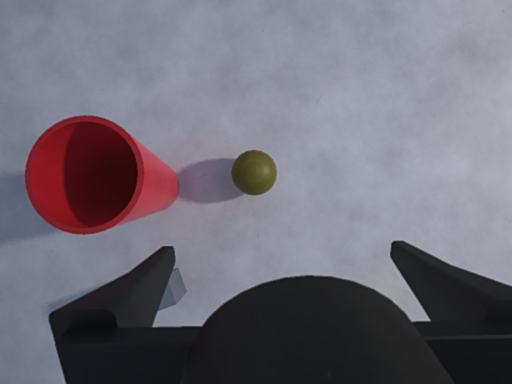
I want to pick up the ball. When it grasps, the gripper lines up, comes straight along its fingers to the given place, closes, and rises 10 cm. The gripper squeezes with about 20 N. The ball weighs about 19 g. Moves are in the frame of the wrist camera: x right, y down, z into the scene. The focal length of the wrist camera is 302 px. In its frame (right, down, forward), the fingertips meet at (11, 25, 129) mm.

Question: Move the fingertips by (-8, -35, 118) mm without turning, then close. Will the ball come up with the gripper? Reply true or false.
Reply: false

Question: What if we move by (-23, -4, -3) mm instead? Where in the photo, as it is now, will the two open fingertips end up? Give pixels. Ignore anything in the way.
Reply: (117, 245) and (337, 240)

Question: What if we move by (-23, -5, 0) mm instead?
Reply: (121, 241) and (337, 236)

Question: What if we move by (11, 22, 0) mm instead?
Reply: (201, 304) and (417, 300)

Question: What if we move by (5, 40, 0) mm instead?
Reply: (186, 346) and (401, 342)

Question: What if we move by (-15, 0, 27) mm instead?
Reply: (160, 243) and (338, 239)

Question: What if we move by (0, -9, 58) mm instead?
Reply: (200, 219) and (348, 216)

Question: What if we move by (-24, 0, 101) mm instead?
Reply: (178, 226) and (299, 224)

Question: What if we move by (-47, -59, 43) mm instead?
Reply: (113, 135) and (275, 131)
